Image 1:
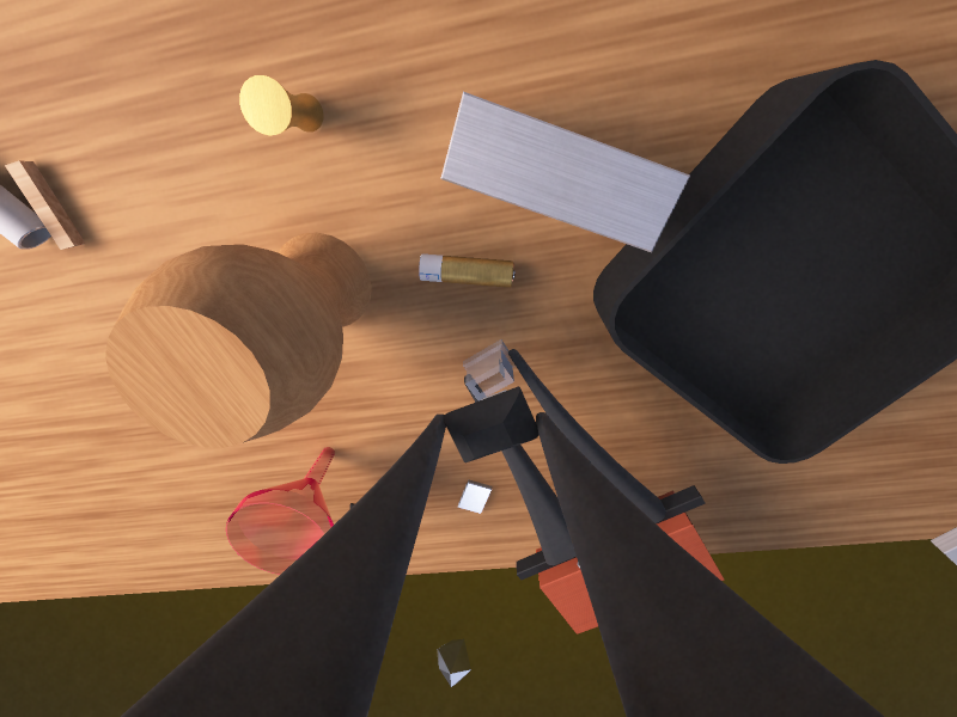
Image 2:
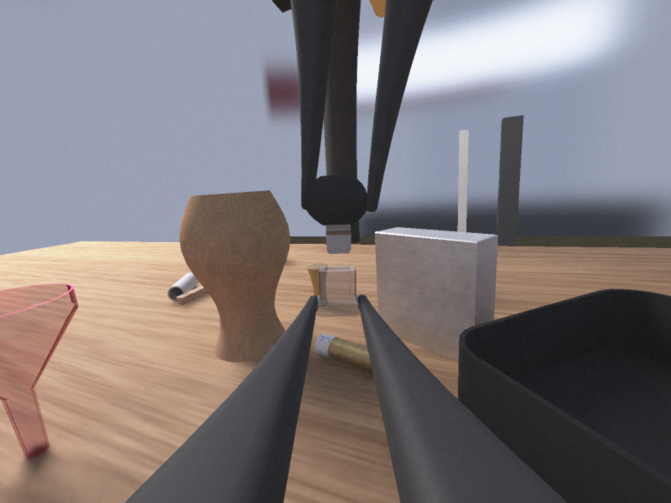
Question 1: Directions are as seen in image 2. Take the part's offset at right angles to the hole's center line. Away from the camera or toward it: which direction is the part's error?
Toward the camera.

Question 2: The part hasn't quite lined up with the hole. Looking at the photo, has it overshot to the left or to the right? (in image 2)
It has overshot to the right.

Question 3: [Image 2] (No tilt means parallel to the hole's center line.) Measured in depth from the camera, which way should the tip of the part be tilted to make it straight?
Away from the camera
